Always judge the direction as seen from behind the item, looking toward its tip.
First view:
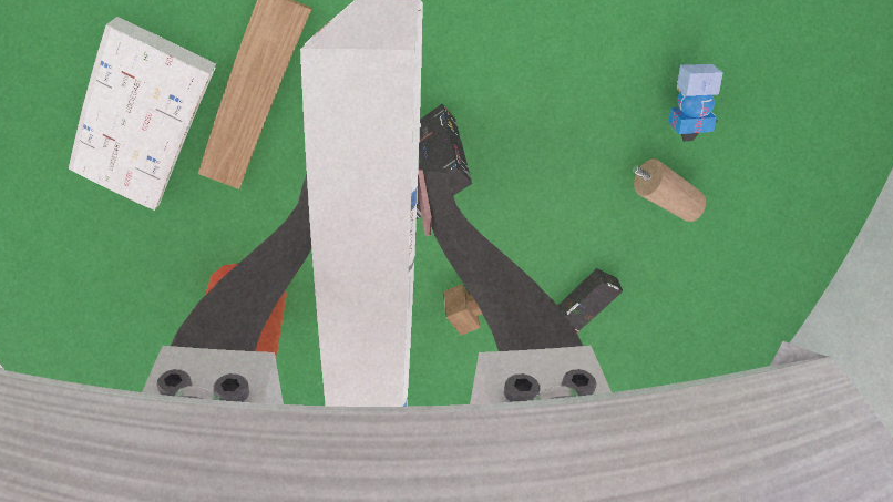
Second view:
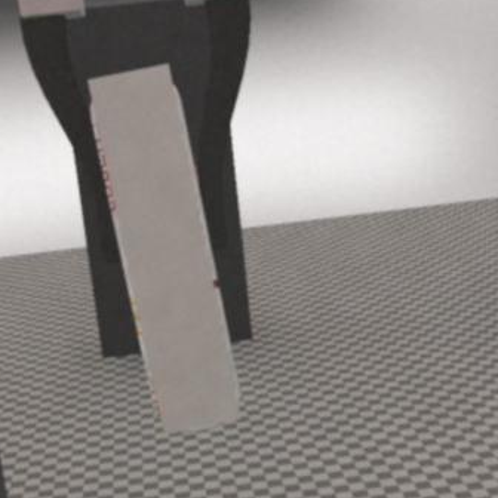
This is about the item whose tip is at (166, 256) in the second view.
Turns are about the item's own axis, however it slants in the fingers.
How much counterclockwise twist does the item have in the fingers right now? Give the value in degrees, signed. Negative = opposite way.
-5
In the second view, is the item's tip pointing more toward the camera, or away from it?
toward
